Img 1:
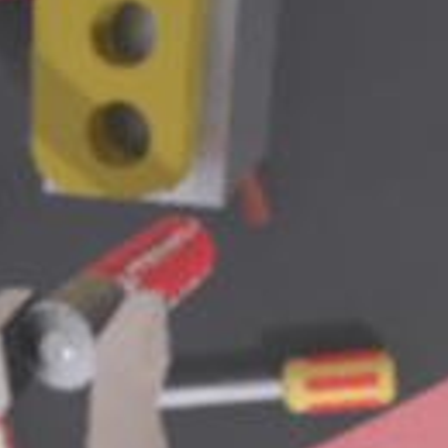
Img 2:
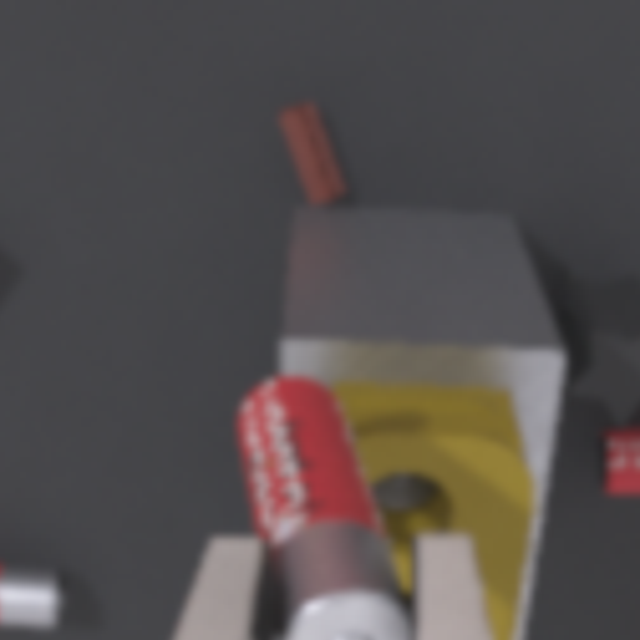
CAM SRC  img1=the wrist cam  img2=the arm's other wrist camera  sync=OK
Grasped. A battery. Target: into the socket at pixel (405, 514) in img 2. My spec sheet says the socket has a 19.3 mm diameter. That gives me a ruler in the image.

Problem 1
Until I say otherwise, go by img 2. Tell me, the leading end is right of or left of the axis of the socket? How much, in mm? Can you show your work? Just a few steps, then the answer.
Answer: Leading end at (291, 421), socket at (405, 514)
Gap along the axis ≈ 13.0 mm
Pushed straight in, it lands at (293, 388)
Its miss has a component of 108.6 px left
Scale that way ≈ 5.29 px/mm
Offset = 108.6 / 5.29 = 20.5 mm
Answer: Left, 20.5 mm

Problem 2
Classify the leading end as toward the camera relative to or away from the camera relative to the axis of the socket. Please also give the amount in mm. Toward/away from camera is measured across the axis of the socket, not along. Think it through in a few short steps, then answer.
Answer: Img 2: leading end at (291, 421), socket at (405, 514)
Img 1: leading end at (181, 250), socket at (117, 135)
Let g be the gap along the axis, d the offset away from img 2's camera, and s the offset to the right in img 2
s ≈ -20.6 mm
In img 2 it looks -17.9 mm out along the axis: 0.54 g + 0.84 d + 0.07 s = -17.9
In img 1 it looks -0.2 mm out along the axis: 0.36 g - 0.43 d + 0.83 s = -0.2
Solving: g = 13.3 mm, d = -28.2 mm
Answer: Toward, 28.2 mm

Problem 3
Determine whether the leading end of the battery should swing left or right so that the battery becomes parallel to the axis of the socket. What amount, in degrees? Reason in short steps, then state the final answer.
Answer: Leading end at (291, 421)
50 mm back along its center line: (334, 585)
If it were straight, that would be at (281, 589)
The difference has a component of 52.6 px right
At about 7.07 px/mm, that's 52.6 / 7.07 = 7.4 mm
Its back end leans asin(7.4 / 50) = 9° that way, so its leading end points left
Answer: Right, 9°
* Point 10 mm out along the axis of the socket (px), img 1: (105, 142)
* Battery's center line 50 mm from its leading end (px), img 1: (91, 319)
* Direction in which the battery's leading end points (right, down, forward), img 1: [0.21, -0.39, 0.90]
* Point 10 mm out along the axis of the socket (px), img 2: (407, 542)
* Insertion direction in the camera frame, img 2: [-0.01, -0.58, 0.82]
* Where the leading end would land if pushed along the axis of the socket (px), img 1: (192, 235)

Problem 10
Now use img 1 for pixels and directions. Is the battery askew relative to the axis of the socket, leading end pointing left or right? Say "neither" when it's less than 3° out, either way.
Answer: Right

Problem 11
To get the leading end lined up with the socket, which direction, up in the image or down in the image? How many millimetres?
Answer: Up, 28.6 mm

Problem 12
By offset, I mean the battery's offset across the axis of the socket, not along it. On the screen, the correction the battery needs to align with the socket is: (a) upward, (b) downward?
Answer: (a) upward
